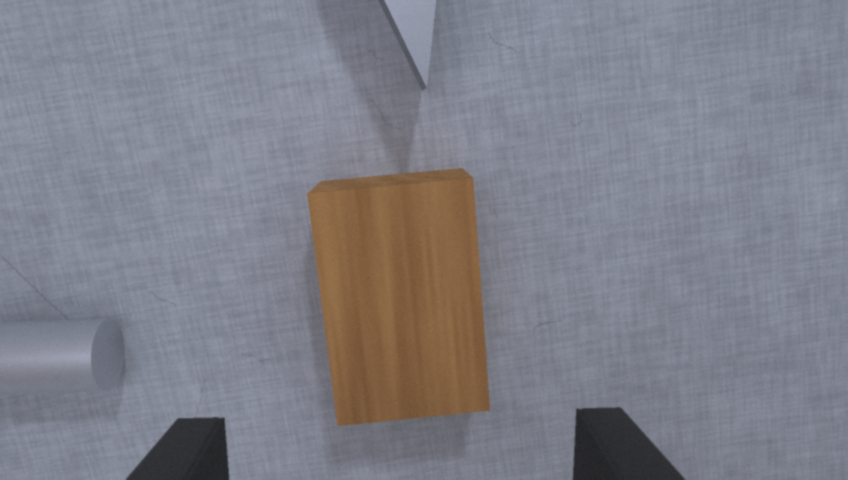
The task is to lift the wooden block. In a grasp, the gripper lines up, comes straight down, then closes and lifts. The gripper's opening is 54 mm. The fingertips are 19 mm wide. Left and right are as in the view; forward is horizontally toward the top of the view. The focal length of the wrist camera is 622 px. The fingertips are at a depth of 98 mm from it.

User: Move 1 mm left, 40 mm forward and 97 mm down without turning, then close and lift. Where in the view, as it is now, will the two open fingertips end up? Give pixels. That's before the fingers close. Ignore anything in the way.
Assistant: (305, 161) and (488, 160)

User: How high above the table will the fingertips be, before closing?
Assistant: 6 mm

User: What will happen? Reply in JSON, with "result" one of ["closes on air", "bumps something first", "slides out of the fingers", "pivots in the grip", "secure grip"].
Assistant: {"result": "secure grip"}

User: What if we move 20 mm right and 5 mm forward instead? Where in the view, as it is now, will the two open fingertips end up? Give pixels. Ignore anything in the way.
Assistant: (357, 441) and (699, 432)
